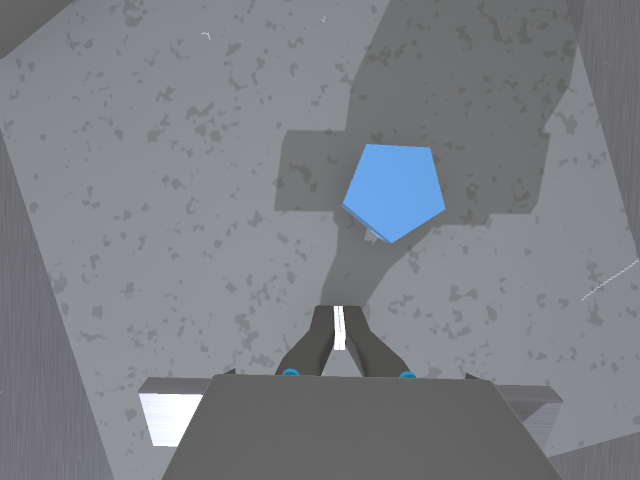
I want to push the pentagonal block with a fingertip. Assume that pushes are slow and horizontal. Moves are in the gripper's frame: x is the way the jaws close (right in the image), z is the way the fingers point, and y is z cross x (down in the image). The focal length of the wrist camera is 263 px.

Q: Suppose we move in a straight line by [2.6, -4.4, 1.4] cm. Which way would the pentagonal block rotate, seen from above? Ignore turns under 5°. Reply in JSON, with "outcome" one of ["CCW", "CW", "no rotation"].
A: {"outcome": "CCW"}
